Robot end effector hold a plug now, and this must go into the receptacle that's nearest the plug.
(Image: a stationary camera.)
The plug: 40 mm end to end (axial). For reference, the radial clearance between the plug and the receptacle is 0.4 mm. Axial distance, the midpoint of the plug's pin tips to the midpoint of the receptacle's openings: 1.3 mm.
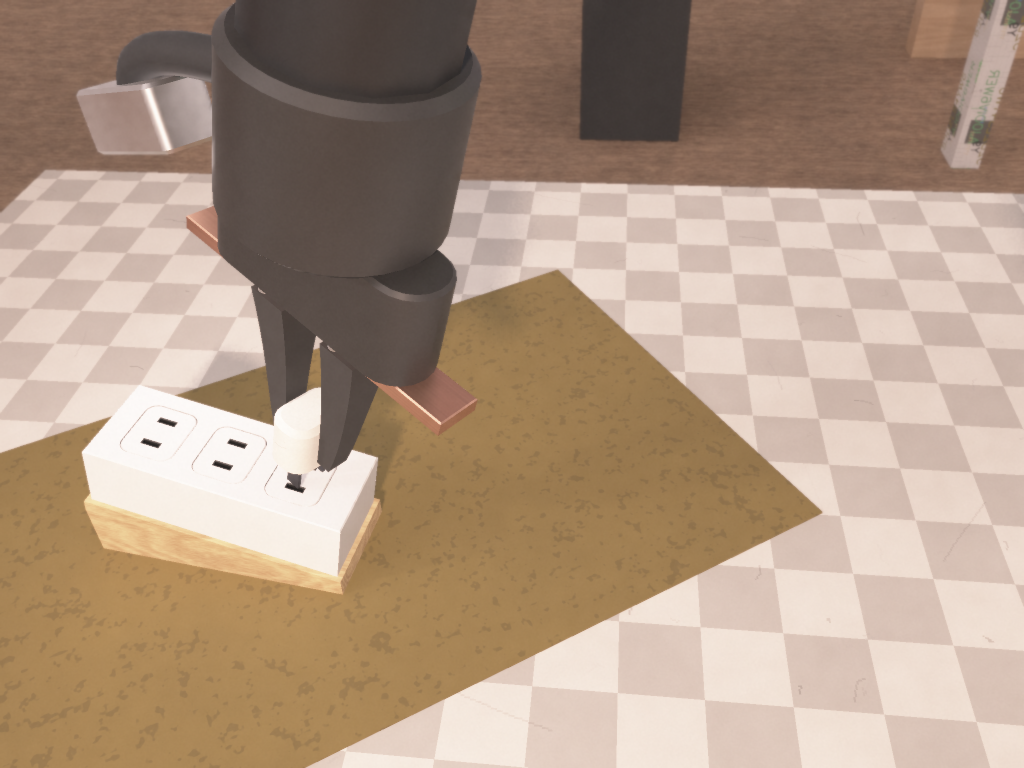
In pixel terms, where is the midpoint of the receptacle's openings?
[301, 476]

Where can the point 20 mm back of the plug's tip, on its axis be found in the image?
[309, 443]

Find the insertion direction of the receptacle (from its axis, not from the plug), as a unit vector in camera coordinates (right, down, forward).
[-0.16, 0.73, 0.66]

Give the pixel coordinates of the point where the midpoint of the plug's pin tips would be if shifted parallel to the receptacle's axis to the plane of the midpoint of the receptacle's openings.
[306, 477]

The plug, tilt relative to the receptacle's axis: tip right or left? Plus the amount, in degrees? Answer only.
left, 3 degrees

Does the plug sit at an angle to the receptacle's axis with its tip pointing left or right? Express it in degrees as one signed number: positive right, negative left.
-3

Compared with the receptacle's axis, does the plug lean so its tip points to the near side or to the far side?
far side

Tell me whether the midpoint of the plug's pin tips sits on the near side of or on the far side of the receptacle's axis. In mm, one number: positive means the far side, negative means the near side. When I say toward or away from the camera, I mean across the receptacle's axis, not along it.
-0.6

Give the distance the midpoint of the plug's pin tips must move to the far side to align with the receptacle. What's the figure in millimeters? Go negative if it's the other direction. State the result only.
+0.6

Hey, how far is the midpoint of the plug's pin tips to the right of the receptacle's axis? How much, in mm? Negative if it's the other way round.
+1.7

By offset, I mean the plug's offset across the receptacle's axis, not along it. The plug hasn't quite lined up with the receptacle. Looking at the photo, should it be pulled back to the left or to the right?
It should be pulled back to the left.

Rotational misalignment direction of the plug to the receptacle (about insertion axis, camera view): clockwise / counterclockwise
clockwise

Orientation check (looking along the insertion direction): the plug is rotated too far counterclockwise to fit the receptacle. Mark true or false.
False
